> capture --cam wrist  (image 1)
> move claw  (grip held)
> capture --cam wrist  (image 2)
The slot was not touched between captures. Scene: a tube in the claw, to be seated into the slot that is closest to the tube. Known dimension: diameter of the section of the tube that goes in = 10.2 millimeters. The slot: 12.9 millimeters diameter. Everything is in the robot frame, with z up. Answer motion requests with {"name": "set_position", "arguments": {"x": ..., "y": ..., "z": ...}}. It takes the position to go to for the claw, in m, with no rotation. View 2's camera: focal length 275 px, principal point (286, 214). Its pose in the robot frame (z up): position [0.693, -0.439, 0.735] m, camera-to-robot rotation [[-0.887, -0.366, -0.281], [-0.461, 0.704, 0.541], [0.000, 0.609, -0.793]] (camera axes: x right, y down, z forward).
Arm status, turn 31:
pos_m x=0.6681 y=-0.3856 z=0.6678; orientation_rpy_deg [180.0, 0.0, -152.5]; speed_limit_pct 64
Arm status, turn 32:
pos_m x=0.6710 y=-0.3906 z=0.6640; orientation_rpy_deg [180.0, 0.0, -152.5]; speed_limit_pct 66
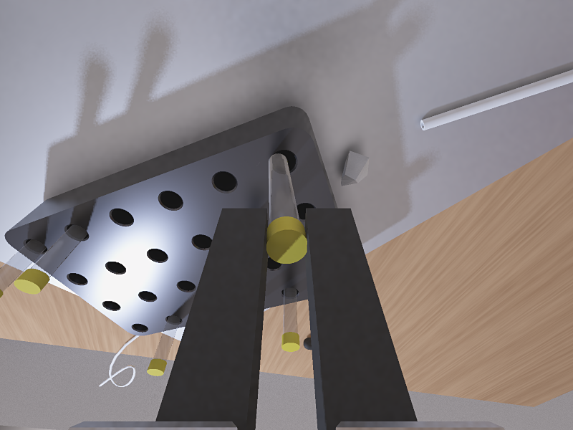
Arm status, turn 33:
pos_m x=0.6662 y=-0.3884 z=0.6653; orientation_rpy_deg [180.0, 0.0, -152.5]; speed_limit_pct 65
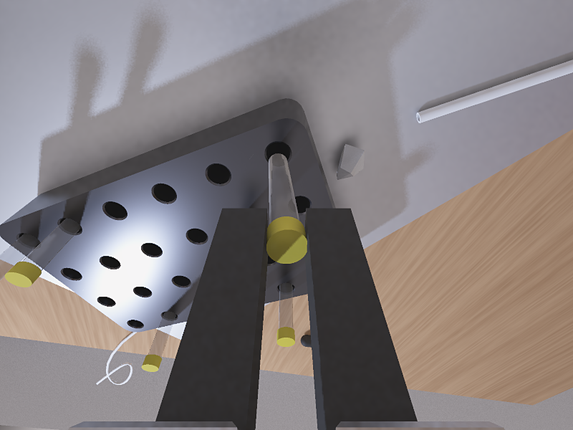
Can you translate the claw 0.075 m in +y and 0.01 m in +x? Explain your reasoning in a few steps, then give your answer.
Now at x=0.6662 y=-0.3884 z=0.6653
Move by x=0.0100 y=0.0750 z=0.0000
x: 0.6662 + 0.0100 = 0.6762
y: -0.3884 + 0.0750 = -0.3134
z: 0.6653 + 0.0000 = 0.6653
So: {"name": "set_position", "arguments": {"x": 0.6762, "y": -0.3134, "z": 0.6653}}
